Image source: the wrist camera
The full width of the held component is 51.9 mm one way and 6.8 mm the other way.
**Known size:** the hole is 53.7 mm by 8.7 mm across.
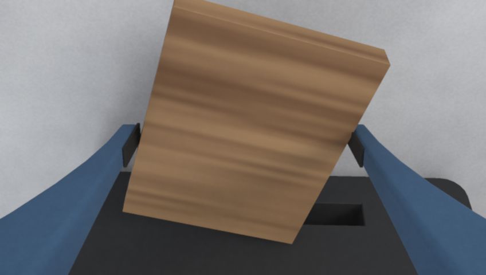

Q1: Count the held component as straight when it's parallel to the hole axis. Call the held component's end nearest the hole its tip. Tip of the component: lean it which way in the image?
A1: Right
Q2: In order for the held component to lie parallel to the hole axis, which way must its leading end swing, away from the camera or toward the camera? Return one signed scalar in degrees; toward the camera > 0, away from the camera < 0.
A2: -6
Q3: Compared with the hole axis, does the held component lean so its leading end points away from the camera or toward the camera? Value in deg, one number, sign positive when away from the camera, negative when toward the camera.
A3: -6
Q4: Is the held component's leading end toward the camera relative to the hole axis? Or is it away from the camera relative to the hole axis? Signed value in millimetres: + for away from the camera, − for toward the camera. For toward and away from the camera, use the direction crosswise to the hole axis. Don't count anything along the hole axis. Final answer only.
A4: -9
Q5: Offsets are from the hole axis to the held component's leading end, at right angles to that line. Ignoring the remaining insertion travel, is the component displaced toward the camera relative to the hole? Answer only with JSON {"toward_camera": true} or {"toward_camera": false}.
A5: {"toward_camera": true}
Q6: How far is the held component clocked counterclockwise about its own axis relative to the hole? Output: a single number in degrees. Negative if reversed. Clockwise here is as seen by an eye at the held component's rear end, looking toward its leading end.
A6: +2
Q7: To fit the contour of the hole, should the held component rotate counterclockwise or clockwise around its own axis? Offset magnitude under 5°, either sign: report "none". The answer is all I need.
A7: none
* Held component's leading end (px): (209, 220)
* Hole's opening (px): (279, 212)
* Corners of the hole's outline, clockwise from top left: (197, 200), (361, 203), (364, 225), (195, 221)
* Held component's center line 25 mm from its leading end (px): (233, 160)
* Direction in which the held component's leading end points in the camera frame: [-0.29, 0.74, 0.60]
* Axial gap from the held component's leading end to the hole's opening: 8 mm
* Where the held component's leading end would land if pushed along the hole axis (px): (211, 235)
